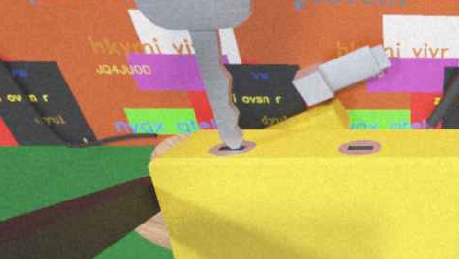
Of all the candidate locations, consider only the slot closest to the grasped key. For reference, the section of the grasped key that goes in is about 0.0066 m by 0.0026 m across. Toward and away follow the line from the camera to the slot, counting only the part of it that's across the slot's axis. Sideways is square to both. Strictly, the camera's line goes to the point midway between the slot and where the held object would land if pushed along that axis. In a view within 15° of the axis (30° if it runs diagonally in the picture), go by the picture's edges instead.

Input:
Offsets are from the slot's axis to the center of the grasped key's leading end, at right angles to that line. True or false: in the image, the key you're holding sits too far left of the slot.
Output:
False
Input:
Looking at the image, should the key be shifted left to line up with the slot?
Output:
Yes
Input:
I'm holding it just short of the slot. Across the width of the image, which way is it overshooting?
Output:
To the right.
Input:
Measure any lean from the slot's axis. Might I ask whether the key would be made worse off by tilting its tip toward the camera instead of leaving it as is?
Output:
No
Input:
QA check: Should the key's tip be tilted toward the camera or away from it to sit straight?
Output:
The tip should be tilted 5° toward the camera.
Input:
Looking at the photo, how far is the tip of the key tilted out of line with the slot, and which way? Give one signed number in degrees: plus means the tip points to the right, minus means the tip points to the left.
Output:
4°
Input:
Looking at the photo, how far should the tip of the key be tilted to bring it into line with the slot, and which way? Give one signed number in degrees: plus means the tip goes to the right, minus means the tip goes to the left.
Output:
-4°
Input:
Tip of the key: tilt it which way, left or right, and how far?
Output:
4° to the left
